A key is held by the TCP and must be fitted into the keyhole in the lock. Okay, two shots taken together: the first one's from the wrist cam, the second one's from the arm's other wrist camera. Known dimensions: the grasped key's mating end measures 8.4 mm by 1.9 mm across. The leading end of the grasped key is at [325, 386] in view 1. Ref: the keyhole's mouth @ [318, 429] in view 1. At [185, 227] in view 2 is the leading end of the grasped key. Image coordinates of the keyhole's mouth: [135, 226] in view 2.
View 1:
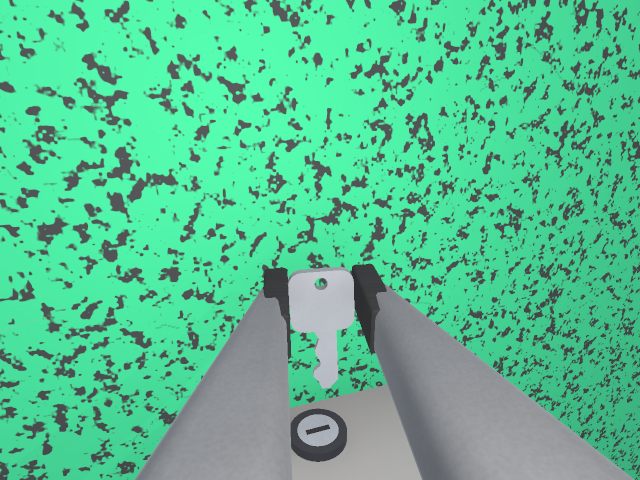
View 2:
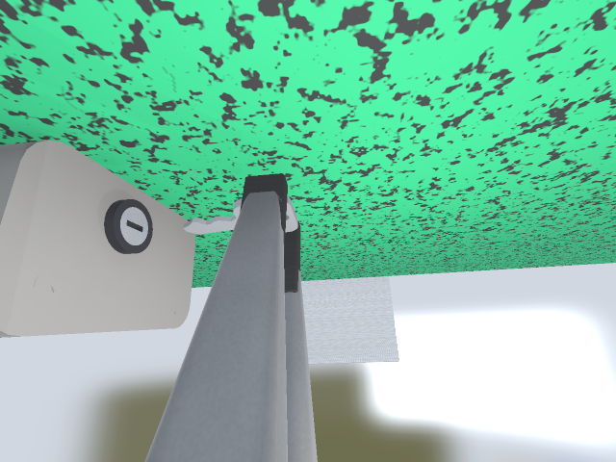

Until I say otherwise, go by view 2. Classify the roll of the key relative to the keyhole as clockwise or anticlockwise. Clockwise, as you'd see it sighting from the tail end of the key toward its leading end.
clockwise

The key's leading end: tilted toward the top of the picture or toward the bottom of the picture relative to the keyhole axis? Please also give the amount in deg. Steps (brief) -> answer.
Leading end at [185, 227]
30 mm back along its center line: [263, 217]
If it were straight, that would be at [264, 221]
The difference has a component of 4.5 px toward the top of the picture
At about 2.77 px/mm, that's 4.5 / 2.77 = 1.6 mm
Its tail end leans asin(1.6 / 30) = 3° that way, so its leading end points toward the bottom of the picture
So: down, 3°

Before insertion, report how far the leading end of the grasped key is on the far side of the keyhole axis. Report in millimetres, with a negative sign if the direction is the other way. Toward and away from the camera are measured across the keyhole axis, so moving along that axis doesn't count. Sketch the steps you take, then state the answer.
View 2: leading end at [185, 227], keyhole at [135, 226]
View 1: leading end at [325, 386], keyhole at [318, 429]
Let g be the gap along the axis, d the offset away from view 2's camera, and s the offset downward in view 2
s ≈ 2.0 mm
In view 2 it looks 15.9 mm out along the axis: 0.8 g + 0.6 d - 0.01 s = 15.9
In view 1 it looks 2.5 mm across the axis (right is positive): 0.77 d + 0.64 s = 2.5
Solving: g = 18.7 mm, d = 1.6 mm
So: +1.6

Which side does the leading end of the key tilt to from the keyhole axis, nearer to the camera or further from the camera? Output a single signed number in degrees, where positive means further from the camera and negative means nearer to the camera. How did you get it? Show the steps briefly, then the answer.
If it were straight, the key would be seen about 61° from end-on
It's seen about 60° from end-on
Its tail end leans 61 - 60 = 1° nearer to the camera, so its leading end points further from the camera
So: +1

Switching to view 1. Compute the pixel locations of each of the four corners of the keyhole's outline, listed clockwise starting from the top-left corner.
[305, 430], [328, 424], [330, 428], [307, 435]

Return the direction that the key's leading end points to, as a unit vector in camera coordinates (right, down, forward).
[0.05, 0.96, 0.29]

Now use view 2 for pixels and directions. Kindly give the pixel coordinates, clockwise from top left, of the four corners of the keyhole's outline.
[127, 219], [143, 227], [142, 232], [126, 225]

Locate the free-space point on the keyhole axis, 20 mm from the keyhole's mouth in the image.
[186, 222]

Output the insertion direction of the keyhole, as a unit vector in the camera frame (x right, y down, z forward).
[-0.99, 0.08, 0.09]

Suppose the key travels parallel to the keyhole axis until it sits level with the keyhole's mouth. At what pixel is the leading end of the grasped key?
[138, 231]

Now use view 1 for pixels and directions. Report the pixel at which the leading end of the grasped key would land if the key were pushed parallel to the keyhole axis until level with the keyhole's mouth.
[325, 430]
